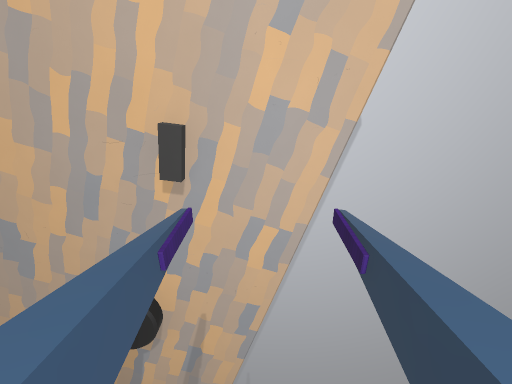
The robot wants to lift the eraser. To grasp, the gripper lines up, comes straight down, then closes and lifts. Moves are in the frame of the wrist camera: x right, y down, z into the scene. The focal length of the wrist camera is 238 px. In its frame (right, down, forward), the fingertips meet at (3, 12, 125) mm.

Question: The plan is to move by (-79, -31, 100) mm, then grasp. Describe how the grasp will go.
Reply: It's held firmly, and lifts cleanly.

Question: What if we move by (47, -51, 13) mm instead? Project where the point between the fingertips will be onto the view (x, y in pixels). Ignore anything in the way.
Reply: (343, 124)

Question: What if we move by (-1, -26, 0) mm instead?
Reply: (260, 165)

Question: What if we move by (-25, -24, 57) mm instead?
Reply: (227, 176)

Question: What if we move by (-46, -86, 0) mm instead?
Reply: (174, 51)

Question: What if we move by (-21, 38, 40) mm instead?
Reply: (230, 264)

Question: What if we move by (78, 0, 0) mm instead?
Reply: (410, 215)

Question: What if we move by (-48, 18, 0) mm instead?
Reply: (170, 248)

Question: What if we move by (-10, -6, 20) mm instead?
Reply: (245, 202)
